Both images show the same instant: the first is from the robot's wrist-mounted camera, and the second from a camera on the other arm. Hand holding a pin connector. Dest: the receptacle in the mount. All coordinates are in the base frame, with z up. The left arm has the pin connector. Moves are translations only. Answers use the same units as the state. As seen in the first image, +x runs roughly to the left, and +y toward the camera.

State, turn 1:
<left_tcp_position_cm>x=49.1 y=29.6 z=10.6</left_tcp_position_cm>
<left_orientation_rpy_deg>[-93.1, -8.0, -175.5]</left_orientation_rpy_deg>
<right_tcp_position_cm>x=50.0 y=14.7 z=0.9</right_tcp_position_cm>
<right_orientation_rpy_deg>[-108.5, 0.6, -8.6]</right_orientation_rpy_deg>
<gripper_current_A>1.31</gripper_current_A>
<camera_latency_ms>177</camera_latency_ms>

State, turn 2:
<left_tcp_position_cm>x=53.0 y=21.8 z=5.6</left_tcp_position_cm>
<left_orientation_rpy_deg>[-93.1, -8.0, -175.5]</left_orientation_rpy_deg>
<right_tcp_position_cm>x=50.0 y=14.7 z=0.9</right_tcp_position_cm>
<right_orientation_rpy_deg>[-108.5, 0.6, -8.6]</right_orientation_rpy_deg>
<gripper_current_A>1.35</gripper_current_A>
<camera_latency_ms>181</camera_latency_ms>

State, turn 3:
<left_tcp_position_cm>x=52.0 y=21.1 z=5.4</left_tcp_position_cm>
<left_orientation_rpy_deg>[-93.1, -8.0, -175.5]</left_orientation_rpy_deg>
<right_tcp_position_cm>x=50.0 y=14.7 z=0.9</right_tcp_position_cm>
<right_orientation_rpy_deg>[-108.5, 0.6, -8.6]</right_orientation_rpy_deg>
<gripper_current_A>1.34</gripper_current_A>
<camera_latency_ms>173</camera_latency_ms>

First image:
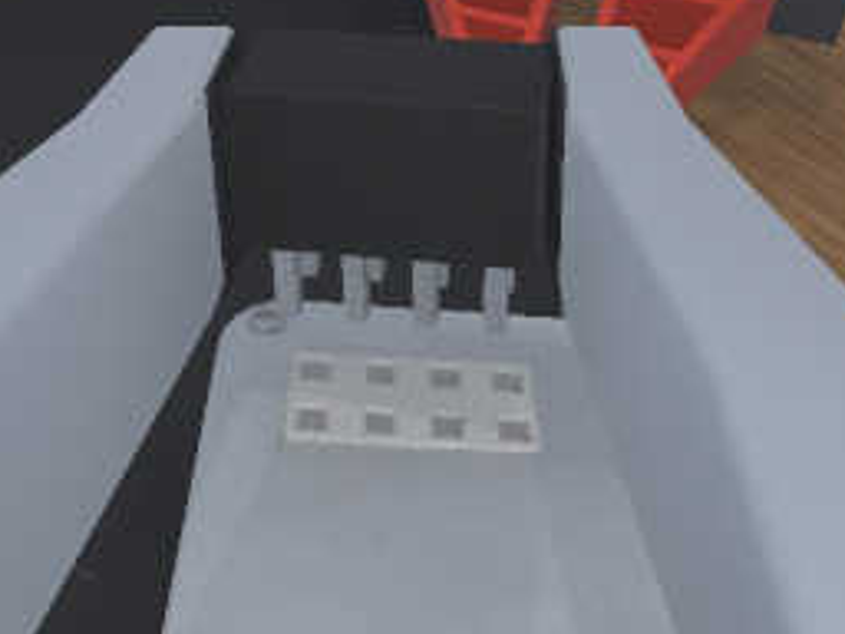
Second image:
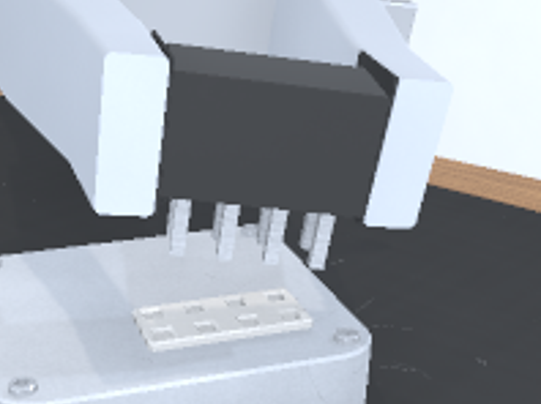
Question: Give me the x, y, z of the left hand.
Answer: x=52.0 y=21.1 z=5.4

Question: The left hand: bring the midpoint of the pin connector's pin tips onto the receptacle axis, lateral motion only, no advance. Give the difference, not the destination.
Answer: x=-0.4 y=0.2 z=0.0

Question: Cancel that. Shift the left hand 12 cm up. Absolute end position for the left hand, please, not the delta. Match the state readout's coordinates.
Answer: x=52.0 y=21.1 z=17.4
